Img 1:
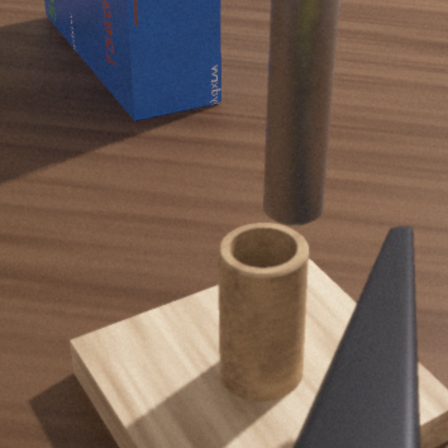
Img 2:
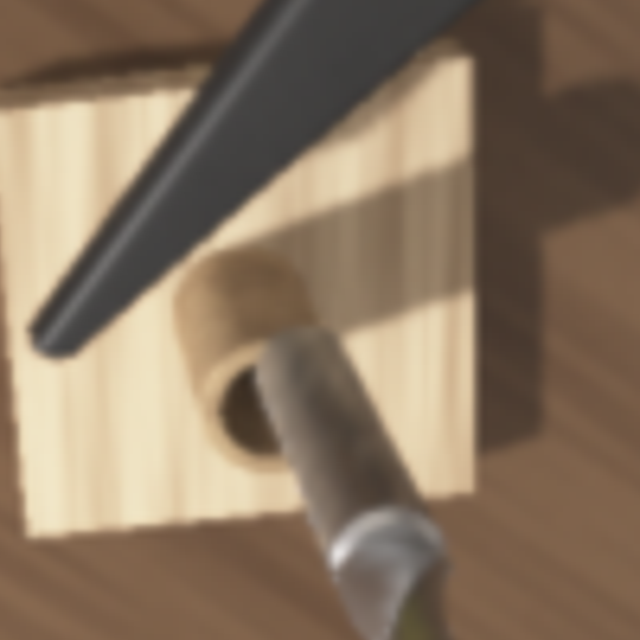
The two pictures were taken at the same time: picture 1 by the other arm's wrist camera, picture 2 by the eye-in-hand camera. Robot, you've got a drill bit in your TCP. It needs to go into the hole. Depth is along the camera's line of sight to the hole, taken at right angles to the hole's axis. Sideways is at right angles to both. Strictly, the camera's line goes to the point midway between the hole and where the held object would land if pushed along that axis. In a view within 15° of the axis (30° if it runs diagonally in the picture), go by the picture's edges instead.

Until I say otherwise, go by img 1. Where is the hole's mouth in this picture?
[263, 247]

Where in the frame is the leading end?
[293, 211]

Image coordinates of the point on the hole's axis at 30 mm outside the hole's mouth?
[266, 52]

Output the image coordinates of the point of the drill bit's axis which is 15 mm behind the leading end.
[299, 110]

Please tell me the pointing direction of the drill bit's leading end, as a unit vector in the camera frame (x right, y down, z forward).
[-0.09, 0.85, 0.52]

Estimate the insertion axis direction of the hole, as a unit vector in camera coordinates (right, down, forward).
[-0.07, 0.87, 0.49]

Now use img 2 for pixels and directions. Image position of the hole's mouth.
[274, 408]

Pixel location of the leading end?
[302, 366]

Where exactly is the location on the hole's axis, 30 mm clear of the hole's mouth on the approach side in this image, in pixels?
[331, 567]

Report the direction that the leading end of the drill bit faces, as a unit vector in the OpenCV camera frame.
[0.03, -0.40, 0.92]

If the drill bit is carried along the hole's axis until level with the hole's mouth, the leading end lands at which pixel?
[281, 315]

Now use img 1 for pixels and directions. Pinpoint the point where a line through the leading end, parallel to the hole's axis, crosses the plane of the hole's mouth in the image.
[290, 281]

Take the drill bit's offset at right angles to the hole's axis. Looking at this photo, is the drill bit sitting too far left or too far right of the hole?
It's sitting too far right.

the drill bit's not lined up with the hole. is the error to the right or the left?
to the right

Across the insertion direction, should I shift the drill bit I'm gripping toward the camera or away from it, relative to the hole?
I should shift it away from the camera.

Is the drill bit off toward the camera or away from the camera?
toward the camera

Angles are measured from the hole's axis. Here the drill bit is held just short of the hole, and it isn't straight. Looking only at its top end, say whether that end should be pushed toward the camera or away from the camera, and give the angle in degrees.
Away from the camera, 2°

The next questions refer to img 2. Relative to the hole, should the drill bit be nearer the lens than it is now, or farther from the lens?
Farther

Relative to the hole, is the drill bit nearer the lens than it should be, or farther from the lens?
Nearer
